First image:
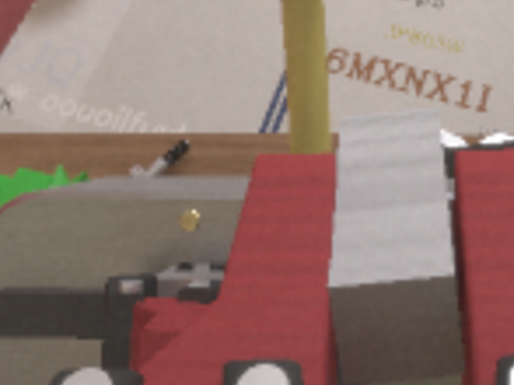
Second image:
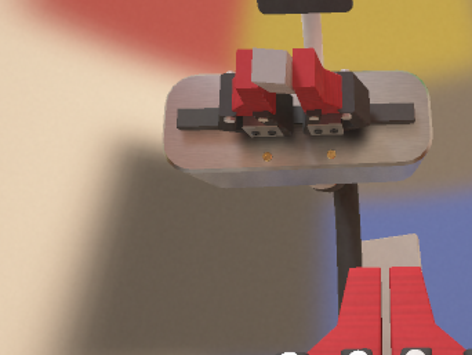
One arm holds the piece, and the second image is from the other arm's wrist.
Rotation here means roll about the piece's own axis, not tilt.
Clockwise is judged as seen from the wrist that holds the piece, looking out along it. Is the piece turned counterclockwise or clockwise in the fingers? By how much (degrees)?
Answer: Counterclockwise, 6 deg

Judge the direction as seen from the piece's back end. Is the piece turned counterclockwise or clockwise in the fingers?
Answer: Counterclockwise

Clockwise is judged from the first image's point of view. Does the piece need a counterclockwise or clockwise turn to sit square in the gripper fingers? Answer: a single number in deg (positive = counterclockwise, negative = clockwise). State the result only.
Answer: -6
